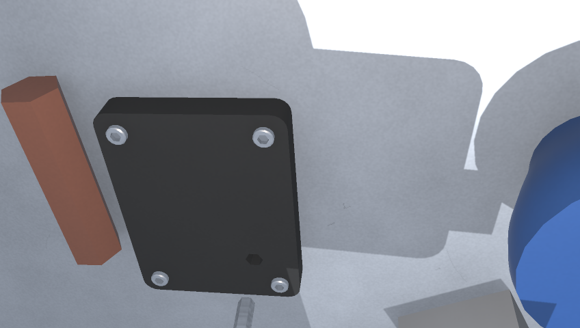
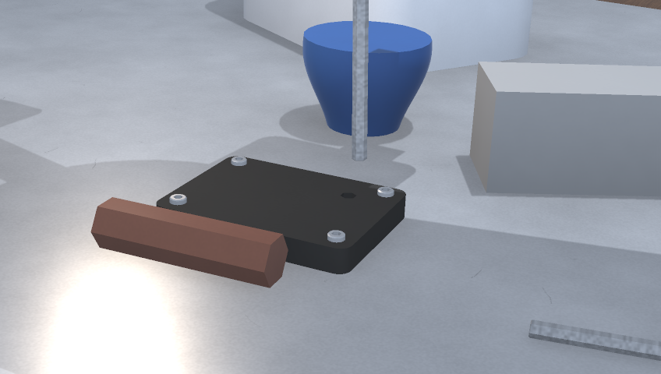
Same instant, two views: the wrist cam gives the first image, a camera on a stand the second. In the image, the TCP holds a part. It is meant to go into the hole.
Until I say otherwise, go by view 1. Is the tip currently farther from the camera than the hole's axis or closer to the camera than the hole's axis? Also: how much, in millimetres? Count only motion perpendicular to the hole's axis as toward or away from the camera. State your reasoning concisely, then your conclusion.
View 1: tip at [246, 301], hole at [254, 259]
View 2: tip at [359, 159], hole at [348, 195]
Let g be the gap along the axis, d the offset away from view 1's camera, and s the offset to the right in view 1
s ≈ 0.6 mm
In view 1 it looks 10.8 mm out along the axis: 0.74 g + 0.67 d = 10.8
In view 2 it looks 10.5 mm out along the axis: 0.92 g - 0.24 d + 0.31 s = 10.5
Solving: g = 12.0 mm, d = 2.9 mm
Answer: 2.9 mm farther
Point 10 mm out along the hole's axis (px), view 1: [247, 288]
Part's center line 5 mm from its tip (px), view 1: [244, 316]
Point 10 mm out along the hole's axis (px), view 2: [349, 163]
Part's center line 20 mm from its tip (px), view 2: [360, 91]
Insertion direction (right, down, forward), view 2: [-0.04, 0.92, 0.38]
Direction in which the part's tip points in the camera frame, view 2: [0.00, 0.95, 0.30]
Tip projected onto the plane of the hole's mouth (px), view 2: [357, 197]
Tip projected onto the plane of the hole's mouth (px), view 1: [254, 267]

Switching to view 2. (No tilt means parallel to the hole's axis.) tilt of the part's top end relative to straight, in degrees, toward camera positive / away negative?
-5°

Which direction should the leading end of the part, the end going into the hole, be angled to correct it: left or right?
left

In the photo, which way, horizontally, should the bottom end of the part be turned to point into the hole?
Left
